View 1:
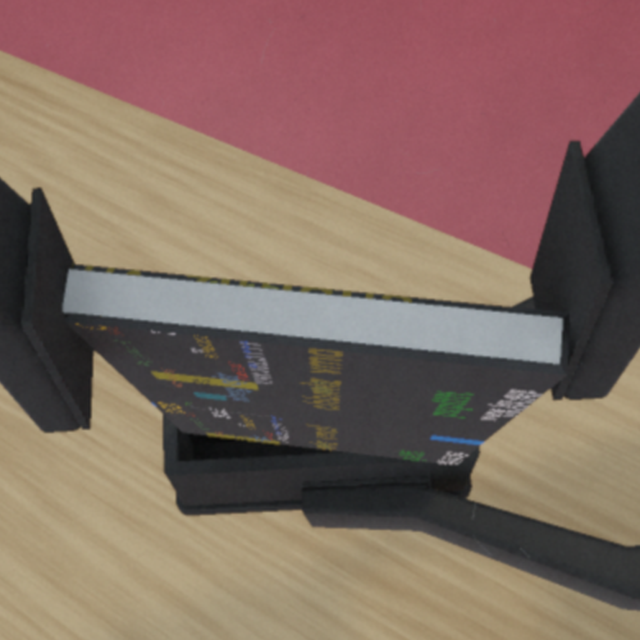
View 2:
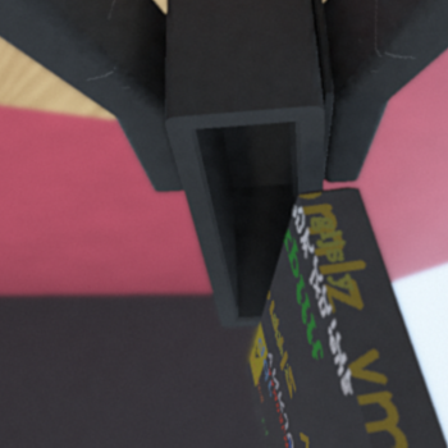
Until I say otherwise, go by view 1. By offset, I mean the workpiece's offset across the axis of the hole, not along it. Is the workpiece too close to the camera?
Yes.
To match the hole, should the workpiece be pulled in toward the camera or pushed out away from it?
Pushed out
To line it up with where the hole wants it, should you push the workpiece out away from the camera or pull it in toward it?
Push out
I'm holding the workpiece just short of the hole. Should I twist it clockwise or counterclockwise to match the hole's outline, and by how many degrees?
Counterclockwise, 10 degrees.
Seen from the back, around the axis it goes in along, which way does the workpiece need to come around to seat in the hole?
Counterclockwise
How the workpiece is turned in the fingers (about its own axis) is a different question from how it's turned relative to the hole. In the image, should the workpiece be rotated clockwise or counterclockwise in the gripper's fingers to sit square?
counterclockwise
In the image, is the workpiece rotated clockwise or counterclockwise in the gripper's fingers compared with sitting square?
clockwise
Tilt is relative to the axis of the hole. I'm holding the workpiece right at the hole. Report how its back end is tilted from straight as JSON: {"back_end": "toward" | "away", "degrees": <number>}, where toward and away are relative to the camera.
{"back_end": "toward", "degrees": 10}
